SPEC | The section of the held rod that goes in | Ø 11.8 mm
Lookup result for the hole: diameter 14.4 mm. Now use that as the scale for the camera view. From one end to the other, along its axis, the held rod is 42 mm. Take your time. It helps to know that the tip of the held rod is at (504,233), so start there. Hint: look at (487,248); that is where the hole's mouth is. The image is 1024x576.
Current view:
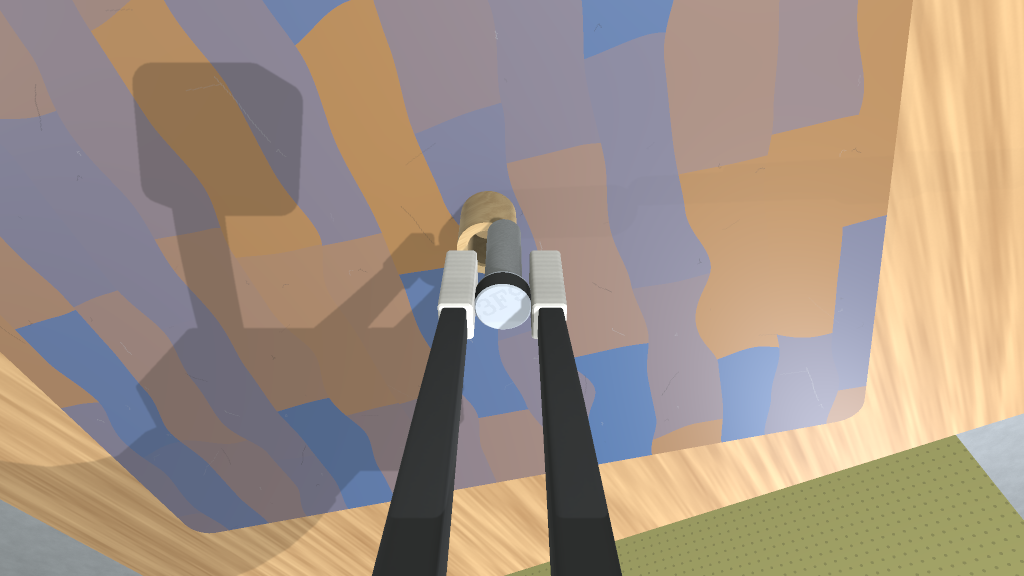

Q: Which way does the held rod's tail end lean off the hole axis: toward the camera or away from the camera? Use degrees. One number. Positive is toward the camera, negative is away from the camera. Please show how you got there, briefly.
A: Leading end at (504,233)
30 mm back along its center line: (503,283)
If it were straight, that would be at (504,283)
The difference has a component of 0.0 px toward the camera
At about 2.62 px/mm, that's 0.0 / 2.62 = 0.0 mm
Its tail end leans asin(0.0 / 30) = 0° that way
=> 0
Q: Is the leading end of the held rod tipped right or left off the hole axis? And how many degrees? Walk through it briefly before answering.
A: Leading end at (504,233)
30 mm back along its center line: (503,283)
If it were straight, that would be at (504,283)
The difference has a component of 1.1 px left
At about 3.23 px/mm, that's 1.1 / 3.23 = 0.3 mm
Its tail end leans asin(0.3 / 30) = 1° that way, so its leading end points right
=> 1 degree right
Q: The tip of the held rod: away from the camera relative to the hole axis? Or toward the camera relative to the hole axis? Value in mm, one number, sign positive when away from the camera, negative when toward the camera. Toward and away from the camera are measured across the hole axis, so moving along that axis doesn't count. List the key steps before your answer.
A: Leading end at (504,233), hole at (487,248)
Gap along the axis ≈ 3.0 mm
Pushed straight in, it lands at (504,229)
Its miss has a component of 19.6 px toward the camera
Scale that way ≈ 2.38 px/mm
Offset = 19.6 / 2.38 = 8.2 mm
=> -8.2
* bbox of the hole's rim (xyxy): [467, 231, 506, 265]
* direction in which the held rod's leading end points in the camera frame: [0.00, -0.59, 0.81]
